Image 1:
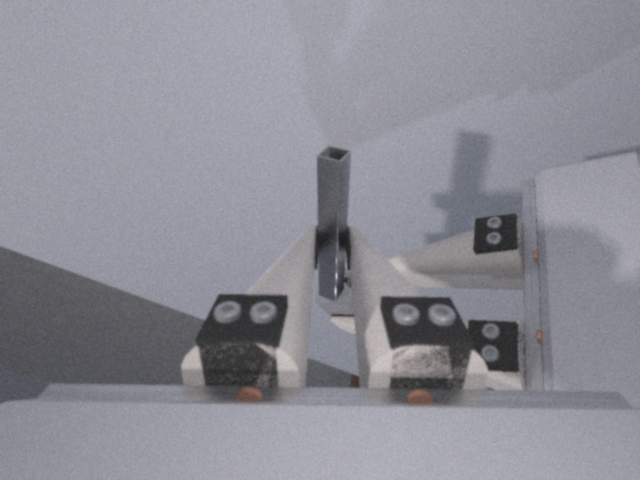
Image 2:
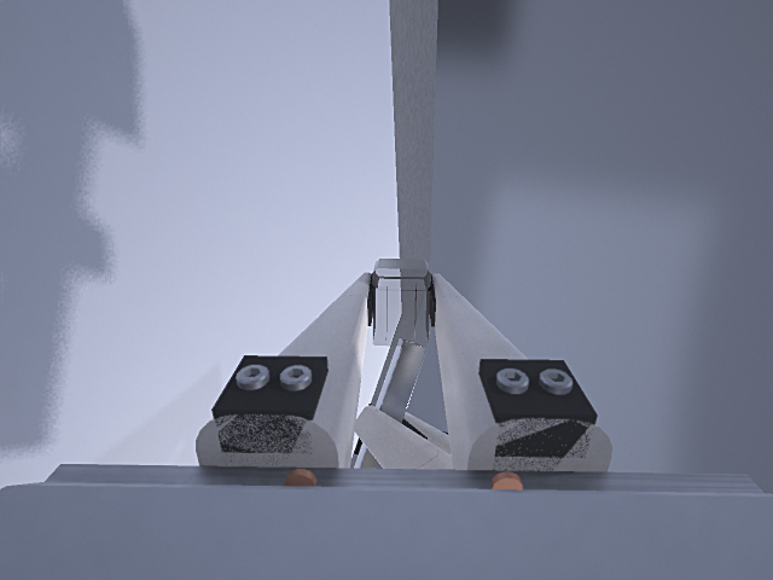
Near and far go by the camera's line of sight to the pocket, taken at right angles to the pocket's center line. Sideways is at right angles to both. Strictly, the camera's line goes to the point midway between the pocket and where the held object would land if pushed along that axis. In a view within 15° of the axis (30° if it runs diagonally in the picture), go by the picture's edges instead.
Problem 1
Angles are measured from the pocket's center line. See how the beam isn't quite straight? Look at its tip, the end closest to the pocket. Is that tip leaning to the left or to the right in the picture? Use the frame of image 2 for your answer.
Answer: Right
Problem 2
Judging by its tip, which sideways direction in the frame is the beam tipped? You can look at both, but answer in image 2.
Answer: Right
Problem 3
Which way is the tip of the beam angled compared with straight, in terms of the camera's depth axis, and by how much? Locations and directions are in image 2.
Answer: Away from the camera, 21°
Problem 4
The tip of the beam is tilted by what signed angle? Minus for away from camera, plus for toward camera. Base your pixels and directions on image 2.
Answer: -21°
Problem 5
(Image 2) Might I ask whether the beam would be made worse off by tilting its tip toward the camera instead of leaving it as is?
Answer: No
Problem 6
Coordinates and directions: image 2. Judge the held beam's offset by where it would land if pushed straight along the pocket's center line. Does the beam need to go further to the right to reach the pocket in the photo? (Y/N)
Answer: N
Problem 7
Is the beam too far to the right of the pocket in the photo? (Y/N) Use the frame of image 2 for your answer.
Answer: Y
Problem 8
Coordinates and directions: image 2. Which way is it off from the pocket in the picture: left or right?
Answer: Right
